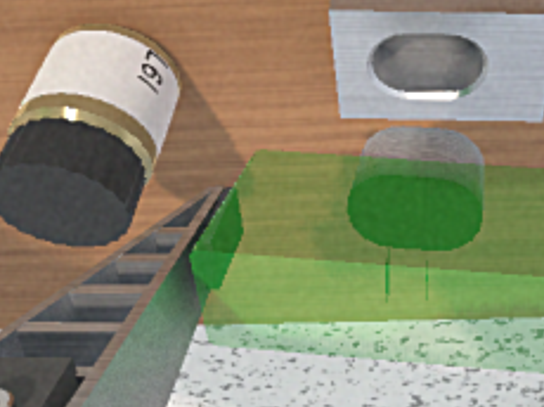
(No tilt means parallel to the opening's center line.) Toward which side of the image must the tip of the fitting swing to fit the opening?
Left
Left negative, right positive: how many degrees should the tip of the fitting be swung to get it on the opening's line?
-5°
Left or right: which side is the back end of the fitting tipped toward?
Left
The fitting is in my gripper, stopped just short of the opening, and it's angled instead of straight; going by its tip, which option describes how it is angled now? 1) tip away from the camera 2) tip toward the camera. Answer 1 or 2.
1
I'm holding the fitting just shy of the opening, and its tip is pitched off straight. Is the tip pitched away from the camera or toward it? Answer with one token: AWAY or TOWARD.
AWAY
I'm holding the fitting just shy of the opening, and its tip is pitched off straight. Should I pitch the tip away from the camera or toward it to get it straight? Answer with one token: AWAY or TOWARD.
TOWARD
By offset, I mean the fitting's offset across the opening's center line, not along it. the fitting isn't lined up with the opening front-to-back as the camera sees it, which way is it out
back, away from the camera
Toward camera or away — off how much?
2.0 mm away from the camera.
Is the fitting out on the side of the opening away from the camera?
Yes
